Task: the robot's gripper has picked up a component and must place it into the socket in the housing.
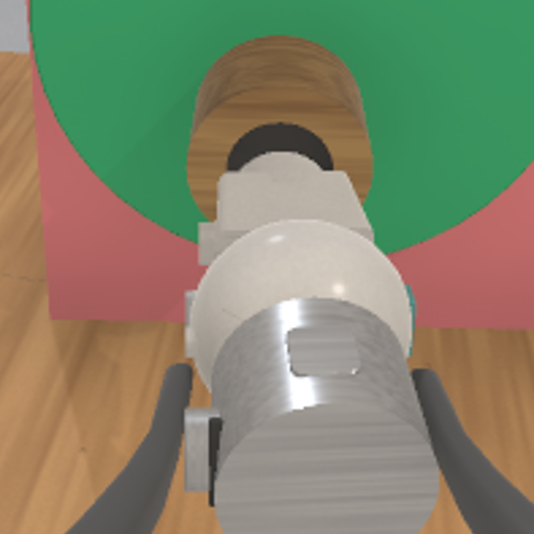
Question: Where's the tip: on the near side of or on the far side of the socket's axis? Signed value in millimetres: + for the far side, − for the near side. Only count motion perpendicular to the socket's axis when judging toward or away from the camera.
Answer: -1
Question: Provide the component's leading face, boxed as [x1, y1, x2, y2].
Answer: [232, 151, 326, 233]
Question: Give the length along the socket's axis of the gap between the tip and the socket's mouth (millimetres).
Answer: 9 mm
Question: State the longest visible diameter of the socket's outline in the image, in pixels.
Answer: 107 px
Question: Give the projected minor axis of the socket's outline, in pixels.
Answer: 93 px
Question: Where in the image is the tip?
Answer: (279, 193)
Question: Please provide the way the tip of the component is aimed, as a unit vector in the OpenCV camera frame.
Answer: [-0.08, -0.35, 0.93]
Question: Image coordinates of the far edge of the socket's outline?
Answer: (280, 215)
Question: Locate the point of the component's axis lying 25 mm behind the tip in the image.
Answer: (295, 290)
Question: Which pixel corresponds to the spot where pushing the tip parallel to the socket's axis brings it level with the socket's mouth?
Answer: (279, 163)
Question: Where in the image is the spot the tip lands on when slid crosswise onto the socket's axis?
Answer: (280, 200)
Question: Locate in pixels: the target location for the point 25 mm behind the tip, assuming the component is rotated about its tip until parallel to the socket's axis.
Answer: (280, 293)
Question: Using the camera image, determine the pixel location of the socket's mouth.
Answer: (279, 170)
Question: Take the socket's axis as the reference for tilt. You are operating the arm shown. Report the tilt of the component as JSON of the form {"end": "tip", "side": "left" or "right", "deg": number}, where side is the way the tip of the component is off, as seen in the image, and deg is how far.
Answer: {"end": "tip", "side": "left", "deg": 5}
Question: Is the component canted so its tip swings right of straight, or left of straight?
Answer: Left
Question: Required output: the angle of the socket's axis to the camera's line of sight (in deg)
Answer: 31 degrees
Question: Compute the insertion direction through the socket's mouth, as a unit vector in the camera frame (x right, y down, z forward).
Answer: [0.00, -0.37, 0.93]
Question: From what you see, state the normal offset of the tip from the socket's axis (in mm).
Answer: 1 mm
